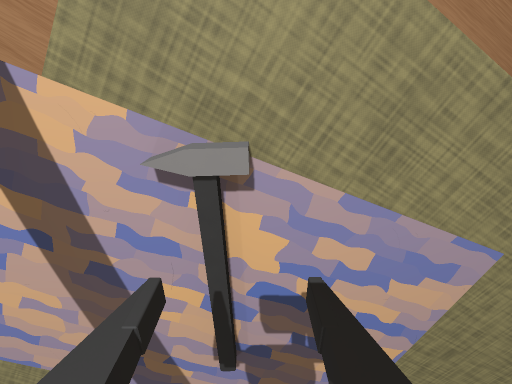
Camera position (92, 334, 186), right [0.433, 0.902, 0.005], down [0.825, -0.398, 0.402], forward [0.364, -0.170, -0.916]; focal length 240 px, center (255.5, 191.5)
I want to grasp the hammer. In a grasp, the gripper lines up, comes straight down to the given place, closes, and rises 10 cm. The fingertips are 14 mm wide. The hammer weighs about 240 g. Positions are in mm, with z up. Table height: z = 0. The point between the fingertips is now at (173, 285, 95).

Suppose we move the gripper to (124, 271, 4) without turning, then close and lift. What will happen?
A finger hits the hammer on the way in.

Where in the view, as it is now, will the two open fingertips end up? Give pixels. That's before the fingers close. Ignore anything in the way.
(154, 164) and (245, 164)
